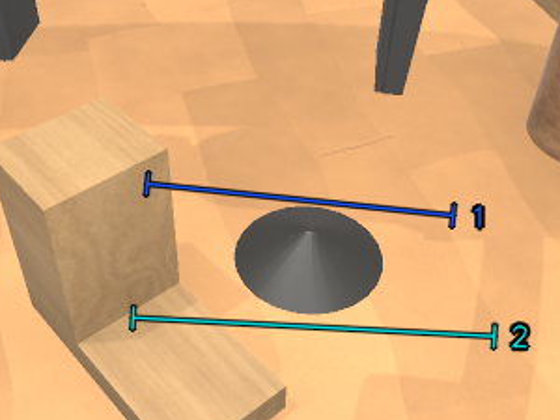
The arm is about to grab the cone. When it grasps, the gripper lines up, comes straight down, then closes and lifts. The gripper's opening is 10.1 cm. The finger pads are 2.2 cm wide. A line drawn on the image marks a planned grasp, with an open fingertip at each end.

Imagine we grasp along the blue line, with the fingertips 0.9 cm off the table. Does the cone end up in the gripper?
No.
